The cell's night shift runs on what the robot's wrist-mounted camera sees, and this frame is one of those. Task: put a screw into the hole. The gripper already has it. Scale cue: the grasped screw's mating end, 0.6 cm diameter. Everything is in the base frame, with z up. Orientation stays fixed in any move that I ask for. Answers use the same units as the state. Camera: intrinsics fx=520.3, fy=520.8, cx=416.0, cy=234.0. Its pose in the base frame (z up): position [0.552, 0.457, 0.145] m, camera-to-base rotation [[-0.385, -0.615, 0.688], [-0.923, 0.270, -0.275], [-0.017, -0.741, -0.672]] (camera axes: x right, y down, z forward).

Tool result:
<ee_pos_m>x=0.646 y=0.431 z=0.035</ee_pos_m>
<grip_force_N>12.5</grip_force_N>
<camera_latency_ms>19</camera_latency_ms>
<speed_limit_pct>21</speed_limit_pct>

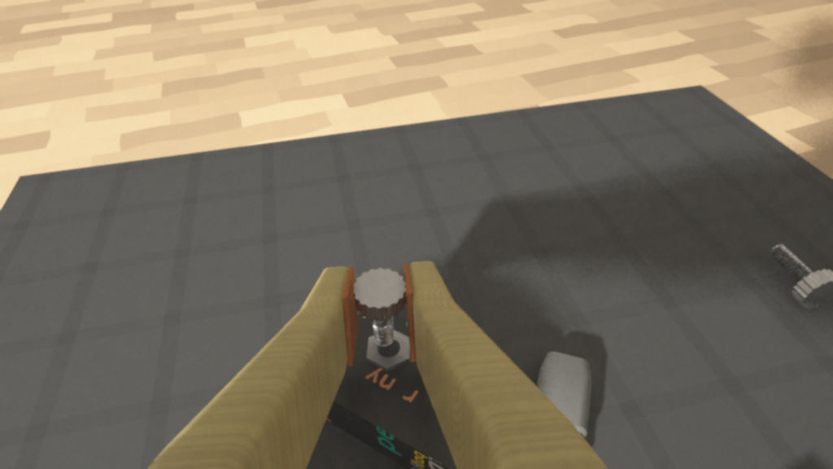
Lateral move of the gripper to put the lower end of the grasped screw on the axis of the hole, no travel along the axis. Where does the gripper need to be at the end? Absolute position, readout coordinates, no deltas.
x=0.644 y=0.431 z=0.035
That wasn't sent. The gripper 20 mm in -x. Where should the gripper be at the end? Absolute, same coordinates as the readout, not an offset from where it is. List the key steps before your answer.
Now at x=0.646 y=0.431 z=0.035
Move by x=-0.020 y=0.000 z=0.000
x: 0.646 - 0.020 = 0.626
y: 0.431 + 0.000 = 0.431
z: 0.035 + 0.000 = 0.035
So: x=0.626 y=0.431 z=0.035
